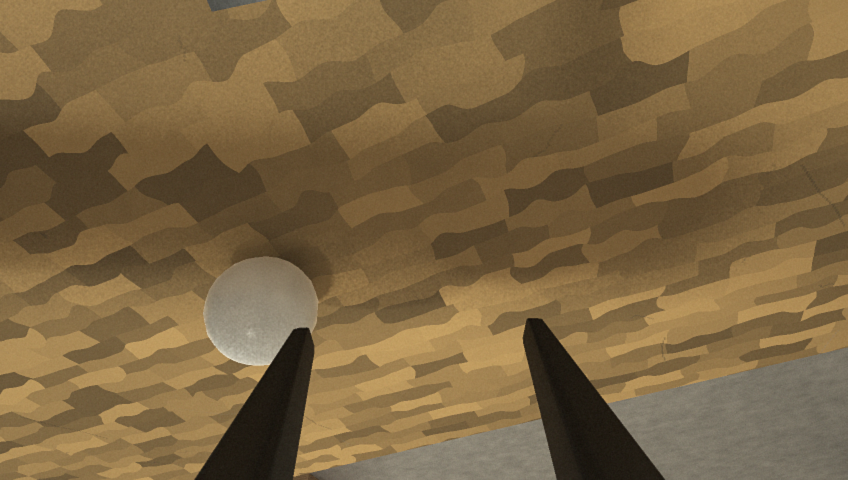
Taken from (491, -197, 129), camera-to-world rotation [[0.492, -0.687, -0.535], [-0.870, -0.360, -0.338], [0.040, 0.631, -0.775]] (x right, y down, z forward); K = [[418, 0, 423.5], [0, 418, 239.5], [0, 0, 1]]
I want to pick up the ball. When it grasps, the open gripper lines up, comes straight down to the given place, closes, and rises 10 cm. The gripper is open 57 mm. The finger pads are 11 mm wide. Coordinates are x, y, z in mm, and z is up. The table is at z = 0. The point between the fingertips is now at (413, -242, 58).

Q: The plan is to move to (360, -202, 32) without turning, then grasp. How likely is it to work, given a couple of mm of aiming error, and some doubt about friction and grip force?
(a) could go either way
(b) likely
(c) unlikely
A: a

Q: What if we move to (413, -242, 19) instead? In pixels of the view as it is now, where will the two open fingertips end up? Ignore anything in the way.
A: (331, 244) and (498, 238)
